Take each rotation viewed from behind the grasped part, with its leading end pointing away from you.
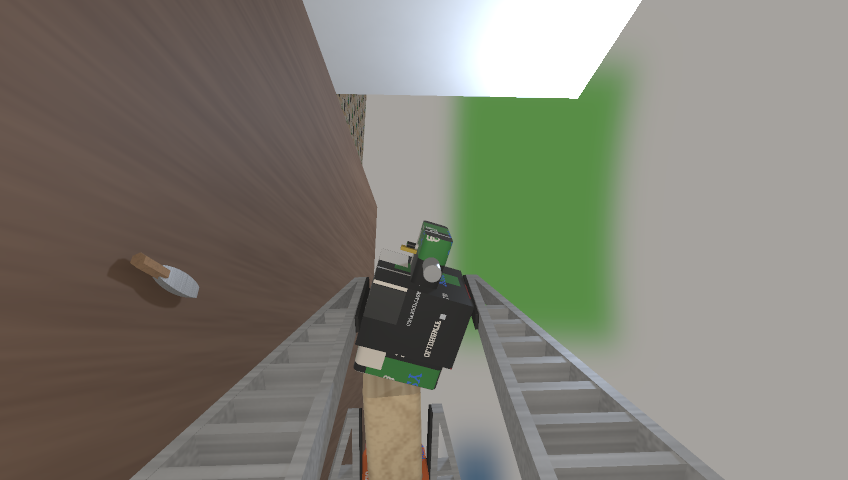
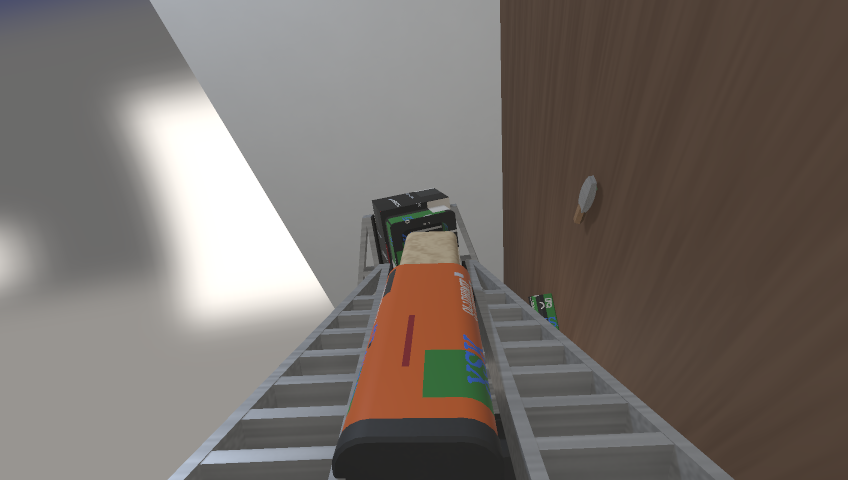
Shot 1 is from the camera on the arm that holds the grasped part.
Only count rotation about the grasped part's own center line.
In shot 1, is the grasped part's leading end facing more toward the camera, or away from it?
Away
